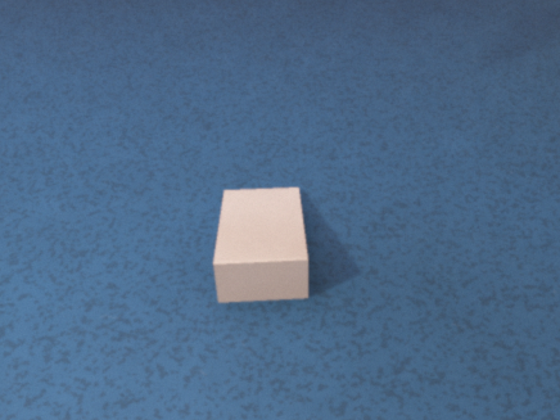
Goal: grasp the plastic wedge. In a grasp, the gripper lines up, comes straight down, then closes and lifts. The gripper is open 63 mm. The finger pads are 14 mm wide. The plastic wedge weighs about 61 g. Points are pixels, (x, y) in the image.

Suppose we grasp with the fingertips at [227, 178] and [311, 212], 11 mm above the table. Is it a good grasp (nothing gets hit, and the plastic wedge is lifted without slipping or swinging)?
No
